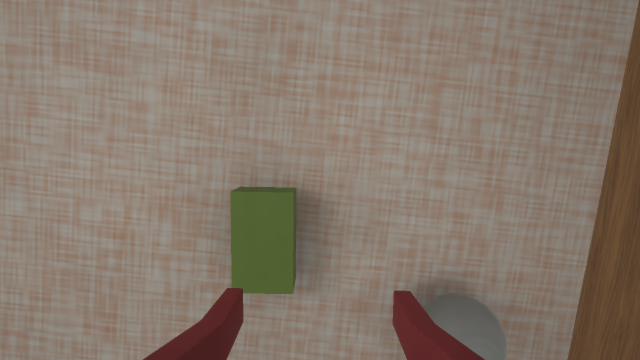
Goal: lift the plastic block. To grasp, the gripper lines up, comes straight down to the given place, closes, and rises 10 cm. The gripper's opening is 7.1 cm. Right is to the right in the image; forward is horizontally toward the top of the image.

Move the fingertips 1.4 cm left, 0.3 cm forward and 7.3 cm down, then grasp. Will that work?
No
